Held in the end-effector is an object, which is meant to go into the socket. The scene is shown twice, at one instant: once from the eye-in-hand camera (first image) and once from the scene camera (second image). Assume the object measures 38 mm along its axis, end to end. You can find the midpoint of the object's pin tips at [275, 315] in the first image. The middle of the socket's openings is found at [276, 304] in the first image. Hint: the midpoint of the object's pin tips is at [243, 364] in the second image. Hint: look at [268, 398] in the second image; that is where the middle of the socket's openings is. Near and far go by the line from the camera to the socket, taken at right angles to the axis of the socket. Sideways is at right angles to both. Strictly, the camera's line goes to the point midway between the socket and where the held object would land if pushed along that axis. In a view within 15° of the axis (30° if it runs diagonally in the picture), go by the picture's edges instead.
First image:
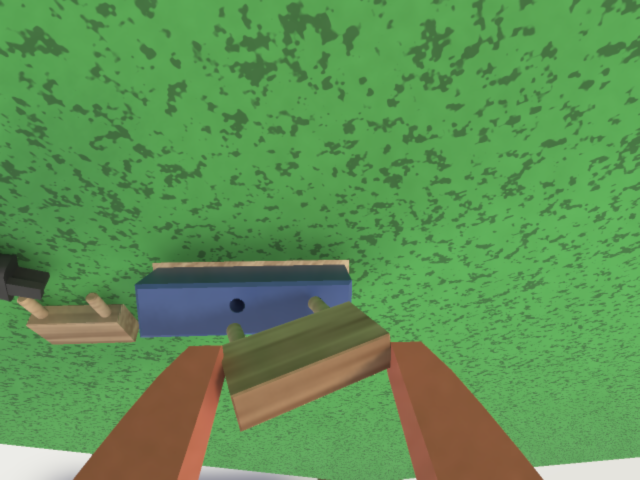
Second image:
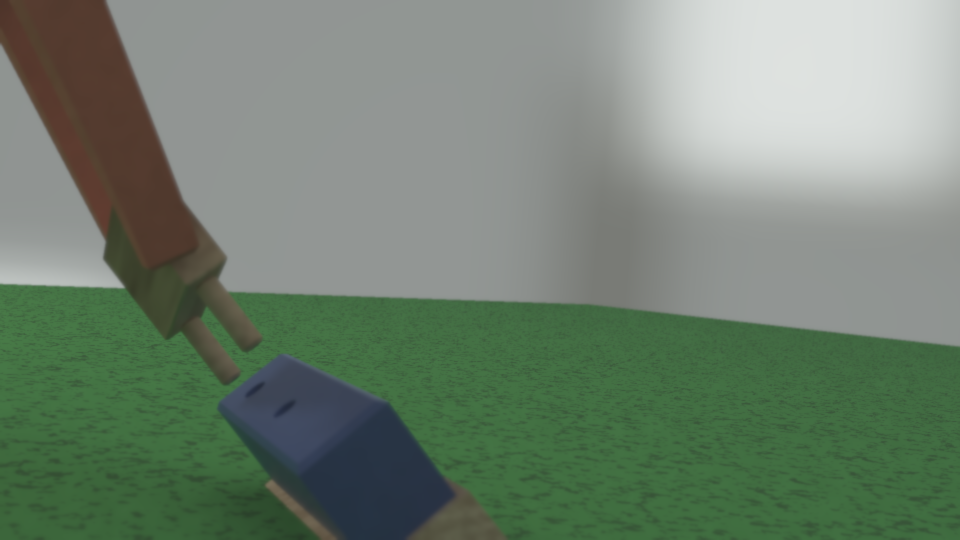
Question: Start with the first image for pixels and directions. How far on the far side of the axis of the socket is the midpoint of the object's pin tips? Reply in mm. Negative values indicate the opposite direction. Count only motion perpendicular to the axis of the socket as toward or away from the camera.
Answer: 0.1
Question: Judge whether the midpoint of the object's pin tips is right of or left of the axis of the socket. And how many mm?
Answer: 0.0 mm
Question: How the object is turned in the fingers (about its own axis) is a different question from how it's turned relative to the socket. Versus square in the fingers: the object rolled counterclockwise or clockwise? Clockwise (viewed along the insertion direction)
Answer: counterclockwise
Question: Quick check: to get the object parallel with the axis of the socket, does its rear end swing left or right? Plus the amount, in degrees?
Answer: left, 18 degrees
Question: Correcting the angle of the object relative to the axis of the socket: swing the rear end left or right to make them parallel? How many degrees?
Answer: left, 18 degrees
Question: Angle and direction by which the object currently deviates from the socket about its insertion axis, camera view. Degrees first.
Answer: 11° counterclockwise
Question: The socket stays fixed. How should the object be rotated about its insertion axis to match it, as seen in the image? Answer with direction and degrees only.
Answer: clockwise 11 degrees
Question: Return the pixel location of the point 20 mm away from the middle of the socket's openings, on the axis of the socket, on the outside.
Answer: [273, 330]
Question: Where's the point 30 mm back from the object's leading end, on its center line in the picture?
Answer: [307, 362]
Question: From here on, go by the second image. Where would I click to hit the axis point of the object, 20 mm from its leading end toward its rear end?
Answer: [182, 285]
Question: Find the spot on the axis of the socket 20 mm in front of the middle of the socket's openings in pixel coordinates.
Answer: [208, 319]
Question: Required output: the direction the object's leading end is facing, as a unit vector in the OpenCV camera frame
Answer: [0.62, 0.78, -0.05]
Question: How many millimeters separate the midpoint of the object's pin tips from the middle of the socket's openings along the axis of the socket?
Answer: 8.7 mm
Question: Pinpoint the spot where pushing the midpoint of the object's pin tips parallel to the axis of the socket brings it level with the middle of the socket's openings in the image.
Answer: [269, 398]
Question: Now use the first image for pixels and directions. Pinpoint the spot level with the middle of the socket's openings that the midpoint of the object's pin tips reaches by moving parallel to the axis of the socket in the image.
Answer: [276, 305]
